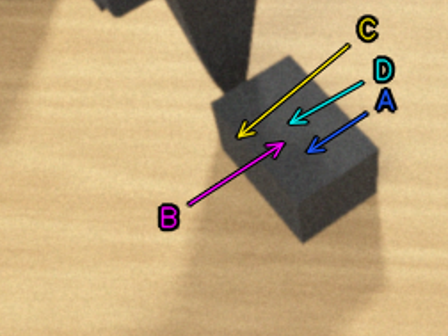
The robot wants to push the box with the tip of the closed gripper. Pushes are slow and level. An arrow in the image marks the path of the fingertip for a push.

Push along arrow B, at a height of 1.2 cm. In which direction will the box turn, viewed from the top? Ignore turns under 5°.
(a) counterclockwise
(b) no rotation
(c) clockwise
c

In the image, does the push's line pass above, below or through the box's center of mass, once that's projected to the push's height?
Above it

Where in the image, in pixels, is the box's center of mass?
(296, 149)

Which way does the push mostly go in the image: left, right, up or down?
right

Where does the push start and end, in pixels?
From (189, 204) to (282, 143)
